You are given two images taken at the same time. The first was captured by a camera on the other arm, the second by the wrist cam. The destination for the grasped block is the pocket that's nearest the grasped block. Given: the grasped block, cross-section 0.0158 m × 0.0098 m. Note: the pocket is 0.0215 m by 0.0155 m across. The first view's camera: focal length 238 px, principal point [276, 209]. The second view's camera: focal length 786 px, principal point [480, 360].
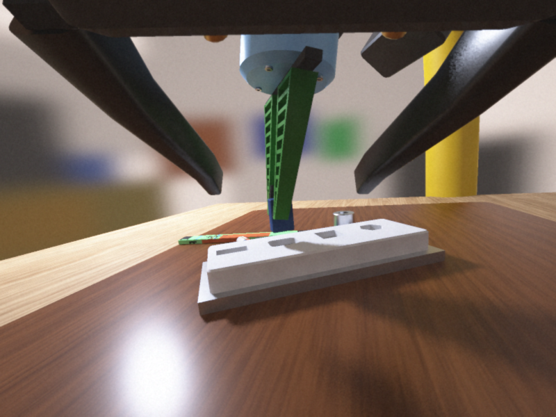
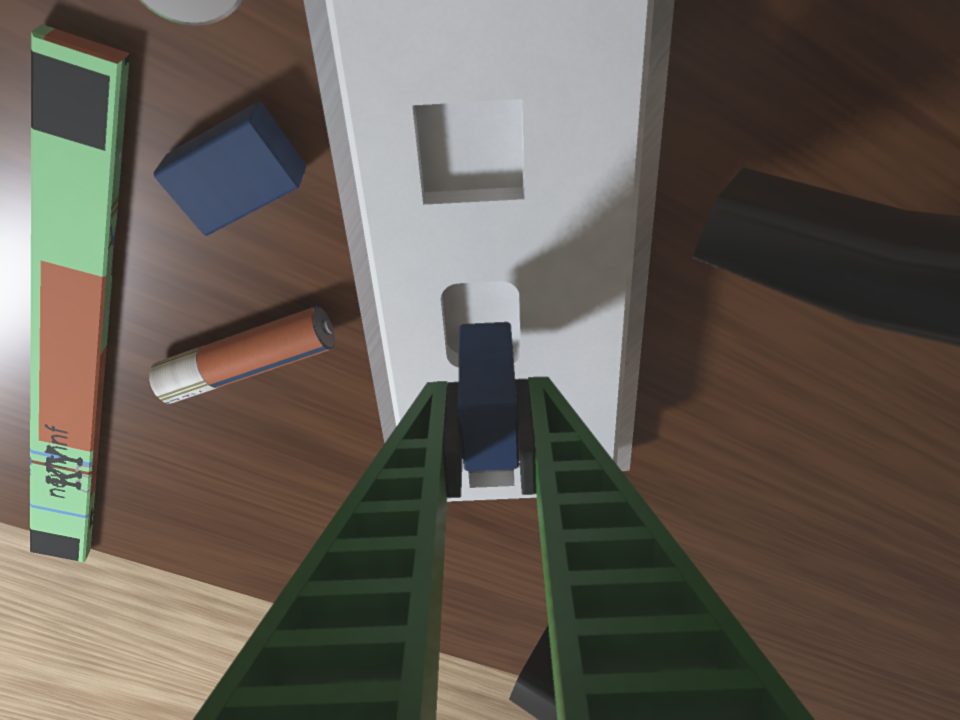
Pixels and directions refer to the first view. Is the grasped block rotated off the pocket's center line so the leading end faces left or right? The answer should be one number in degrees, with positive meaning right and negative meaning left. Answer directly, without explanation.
0
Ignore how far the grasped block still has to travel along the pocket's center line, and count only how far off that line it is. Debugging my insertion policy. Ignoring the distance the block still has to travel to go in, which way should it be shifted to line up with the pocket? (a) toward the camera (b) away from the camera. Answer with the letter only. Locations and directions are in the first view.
b
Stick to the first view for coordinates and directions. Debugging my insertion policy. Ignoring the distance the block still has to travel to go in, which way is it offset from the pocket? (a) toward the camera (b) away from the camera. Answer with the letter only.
a
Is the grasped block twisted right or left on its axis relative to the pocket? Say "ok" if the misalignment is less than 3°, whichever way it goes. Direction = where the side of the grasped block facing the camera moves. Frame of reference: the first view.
ok
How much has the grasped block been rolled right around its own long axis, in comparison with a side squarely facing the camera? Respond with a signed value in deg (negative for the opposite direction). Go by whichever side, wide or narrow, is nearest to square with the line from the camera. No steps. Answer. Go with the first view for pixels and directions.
15
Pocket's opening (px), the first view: [283, 241]
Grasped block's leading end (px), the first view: [282, 230]
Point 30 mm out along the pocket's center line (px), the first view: [279, 201]
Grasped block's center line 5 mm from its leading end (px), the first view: [281, 223]
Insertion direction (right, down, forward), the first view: [0.09, 0.98, 0.16]
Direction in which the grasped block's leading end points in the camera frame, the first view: [0.09, 0.98, 0.17]
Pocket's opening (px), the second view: [481, 326]
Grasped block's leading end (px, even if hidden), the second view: [486, 354]
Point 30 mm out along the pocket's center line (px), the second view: [484, 430]
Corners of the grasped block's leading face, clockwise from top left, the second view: [461, 324], [508, 321], [511, 382], [466, 384]
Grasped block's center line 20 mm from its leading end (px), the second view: [489, 425]
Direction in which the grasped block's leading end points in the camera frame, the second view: [-0.01, -0.63, 0.78]
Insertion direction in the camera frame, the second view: [-0.01, -0.63, 0.78]
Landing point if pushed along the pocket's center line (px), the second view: [486, 326]
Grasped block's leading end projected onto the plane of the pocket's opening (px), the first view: [283, 242]
